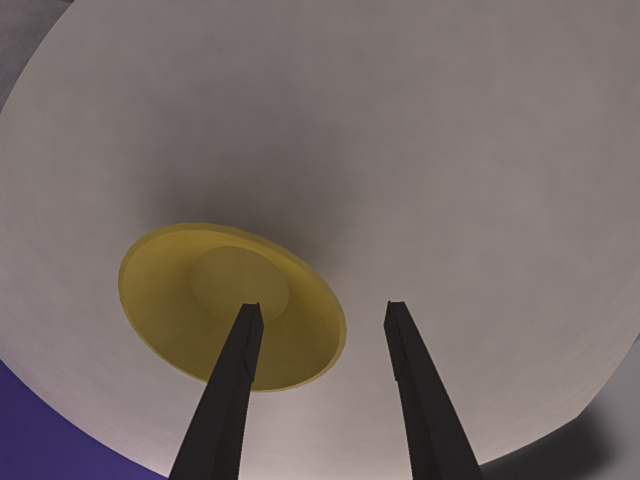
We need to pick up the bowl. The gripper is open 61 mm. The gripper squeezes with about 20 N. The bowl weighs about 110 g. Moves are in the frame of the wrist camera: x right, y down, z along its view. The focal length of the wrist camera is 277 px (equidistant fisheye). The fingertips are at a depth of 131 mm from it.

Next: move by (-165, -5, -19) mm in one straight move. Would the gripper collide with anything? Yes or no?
No
